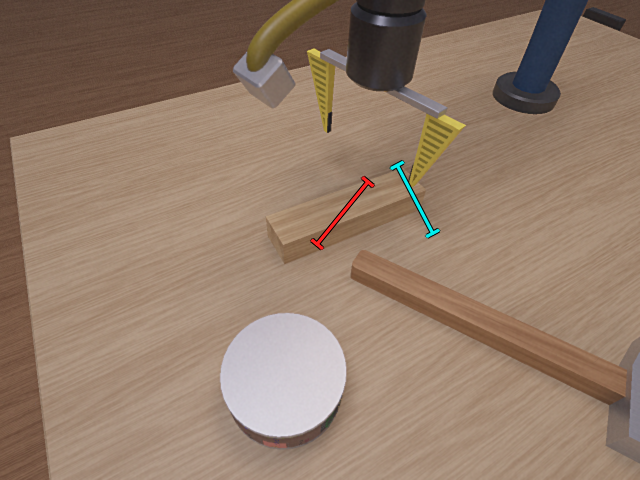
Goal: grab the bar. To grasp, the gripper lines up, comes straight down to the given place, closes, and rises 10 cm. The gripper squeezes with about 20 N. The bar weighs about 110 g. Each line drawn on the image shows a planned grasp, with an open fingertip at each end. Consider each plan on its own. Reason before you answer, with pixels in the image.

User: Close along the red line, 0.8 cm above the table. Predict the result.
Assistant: Open fingertips: (317, 244) and (367, 181)
Way in: a finger hits the bar at (315, 229).
Answer: A finger hits the bar on the way in.

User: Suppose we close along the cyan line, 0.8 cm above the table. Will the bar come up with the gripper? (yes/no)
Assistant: Open fingertips: (397, 165) and (432, 233)
Way in: clear.
The fingers overlap it by 2.1 cm from their tips.
They meet a corner or a slope.
That's too steep for friction to hold.
Answer: no
